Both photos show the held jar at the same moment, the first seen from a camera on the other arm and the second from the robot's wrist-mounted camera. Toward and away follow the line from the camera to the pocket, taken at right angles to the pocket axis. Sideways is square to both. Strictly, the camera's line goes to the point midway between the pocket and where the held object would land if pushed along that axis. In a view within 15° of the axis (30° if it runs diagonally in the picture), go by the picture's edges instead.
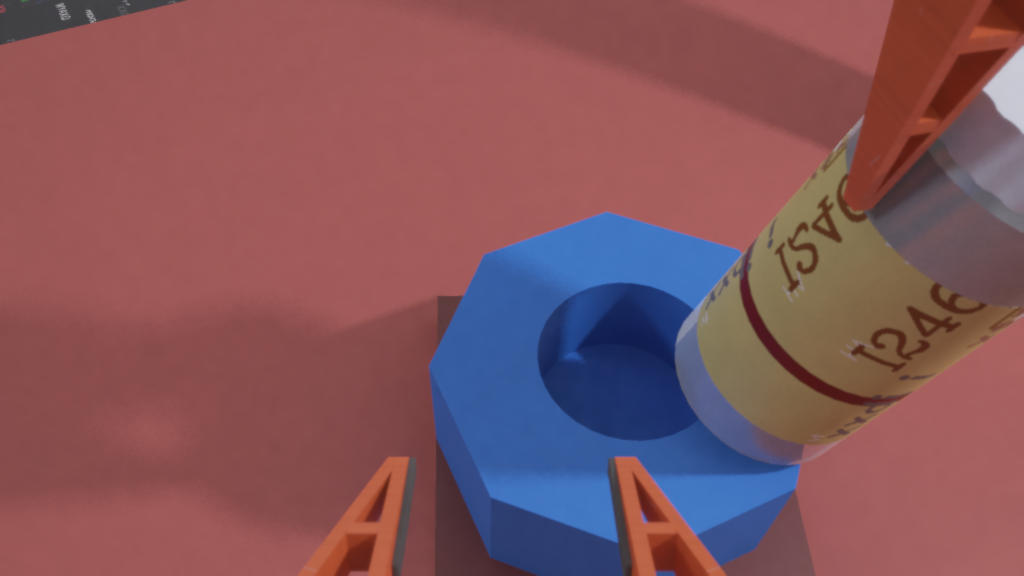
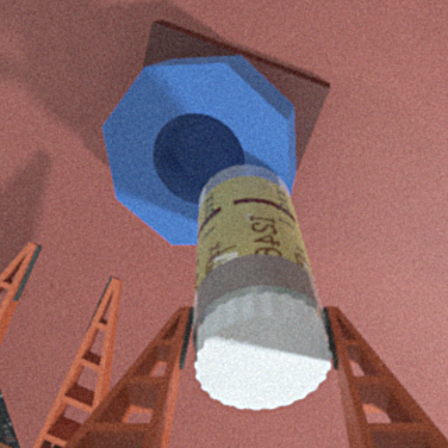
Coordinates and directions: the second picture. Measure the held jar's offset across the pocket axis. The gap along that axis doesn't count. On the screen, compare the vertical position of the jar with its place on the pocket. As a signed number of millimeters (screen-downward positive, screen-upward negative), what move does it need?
-23.2 mm
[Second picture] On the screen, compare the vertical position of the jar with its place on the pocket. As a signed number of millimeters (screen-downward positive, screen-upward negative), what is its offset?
+23.2 mm
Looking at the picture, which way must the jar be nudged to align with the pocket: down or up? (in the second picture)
Up
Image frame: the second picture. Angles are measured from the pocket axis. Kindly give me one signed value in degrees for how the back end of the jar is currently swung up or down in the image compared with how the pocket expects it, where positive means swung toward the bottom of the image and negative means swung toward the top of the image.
+8°
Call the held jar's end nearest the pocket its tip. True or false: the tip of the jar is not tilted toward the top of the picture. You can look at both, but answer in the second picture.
False
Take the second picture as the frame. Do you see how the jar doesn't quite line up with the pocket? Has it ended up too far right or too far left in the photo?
It's ended up too far right.
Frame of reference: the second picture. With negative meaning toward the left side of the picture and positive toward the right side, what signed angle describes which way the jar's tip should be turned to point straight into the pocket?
+13°
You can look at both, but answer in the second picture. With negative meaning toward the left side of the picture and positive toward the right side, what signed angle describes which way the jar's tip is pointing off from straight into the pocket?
-13°
